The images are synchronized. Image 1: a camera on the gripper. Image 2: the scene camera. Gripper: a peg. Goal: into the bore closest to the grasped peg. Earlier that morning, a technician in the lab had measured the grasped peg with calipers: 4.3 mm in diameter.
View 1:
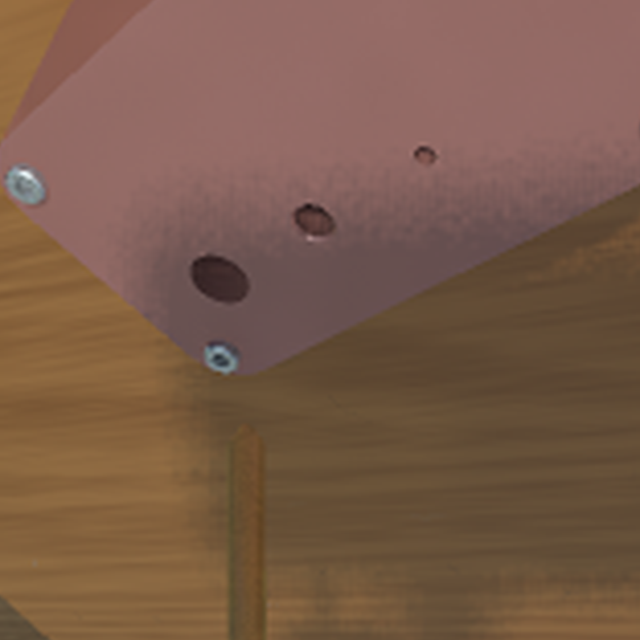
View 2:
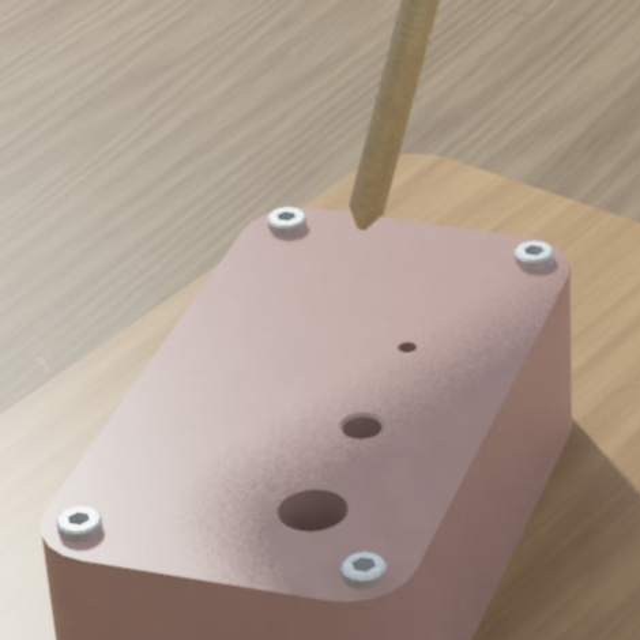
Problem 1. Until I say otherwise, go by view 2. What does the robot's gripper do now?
Tilt the peg's tail end 16° left and 6° closer to the camera, pivoting on its tip. Move the peg 1 mm left and 2 mm farther from the camera. Then guide it straight in.
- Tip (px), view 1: [246, 426]
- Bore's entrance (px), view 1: [313, 223]
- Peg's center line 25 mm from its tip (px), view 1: [246, 618]
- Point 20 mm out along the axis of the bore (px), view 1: [265, 349]
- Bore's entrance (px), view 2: [362, 425]
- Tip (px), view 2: [361, 227]
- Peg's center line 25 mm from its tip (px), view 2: [411, 34]
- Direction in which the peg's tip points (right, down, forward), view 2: [-0.27, 0.87, 0.42]
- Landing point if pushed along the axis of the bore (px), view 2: [373, 432]
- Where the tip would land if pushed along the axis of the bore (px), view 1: [317, 237]
